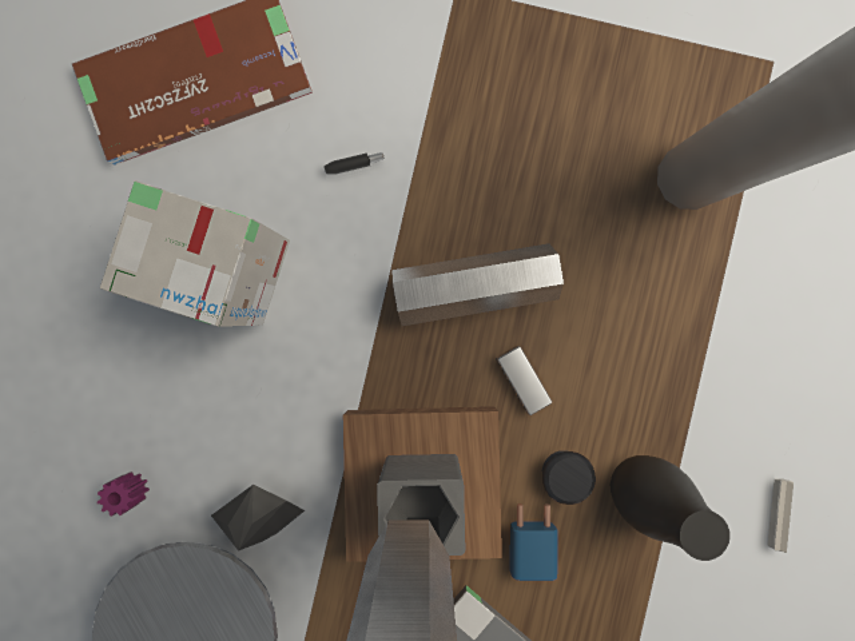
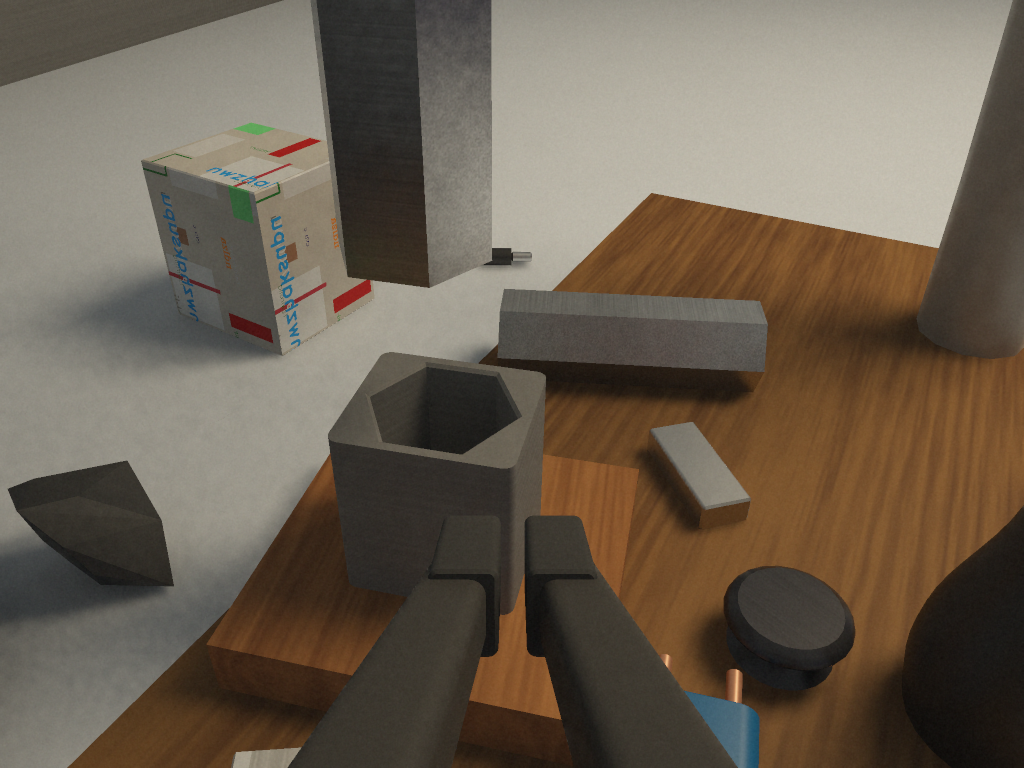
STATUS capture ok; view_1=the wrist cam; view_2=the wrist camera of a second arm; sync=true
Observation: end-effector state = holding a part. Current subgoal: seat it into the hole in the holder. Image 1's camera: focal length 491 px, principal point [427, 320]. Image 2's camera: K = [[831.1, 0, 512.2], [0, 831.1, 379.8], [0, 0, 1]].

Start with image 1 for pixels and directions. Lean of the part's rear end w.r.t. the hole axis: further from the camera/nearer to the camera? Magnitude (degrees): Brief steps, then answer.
If it were straight, the part would be seen about 26° from end-on
It's seen about 26° from end-on
Its rear end leans 26 - 26 = 0°
=> 0°
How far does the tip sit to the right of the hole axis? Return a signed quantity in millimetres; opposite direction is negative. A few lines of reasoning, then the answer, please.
Tip at [408, 555], hole at [421, 518]
Gap along the axis ≈ 44.4 mm
Pushed straight in, it lands at [411, 518]
Its miss has a component of 9.6 px to the left
Scale that way ≈ 1.76 px/mm
Offset = 9.6 / 1.76 = 5.5 mm
=> -5.5
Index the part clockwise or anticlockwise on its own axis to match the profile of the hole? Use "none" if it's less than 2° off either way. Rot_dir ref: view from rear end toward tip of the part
none
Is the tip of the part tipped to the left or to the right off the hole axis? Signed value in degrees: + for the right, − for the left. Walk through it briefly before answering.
Tip at [408, 555]
50 mm back along its center line: [403, 619]
If it were straight, that would be at [403, 619]
The difference has a component of 0.0 px to the left
At about 2.66 px/mm, that's 0.0 / 2.66 = 0.0 mm
Its rear end leans asin(0.0 / 50) = 0° that way
=> 0
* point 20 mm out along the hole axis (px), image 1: [420, 533]
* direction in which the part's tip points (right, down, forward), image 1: [0.00, 0.00, 1.00]
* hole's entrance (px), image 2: [442, 404]
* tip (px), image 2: [413, 250]
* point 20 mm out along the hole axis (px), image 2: [439, 341]
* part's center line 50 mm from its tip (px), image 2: [400, 28]
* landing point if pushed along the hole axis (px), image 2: [423, 401]
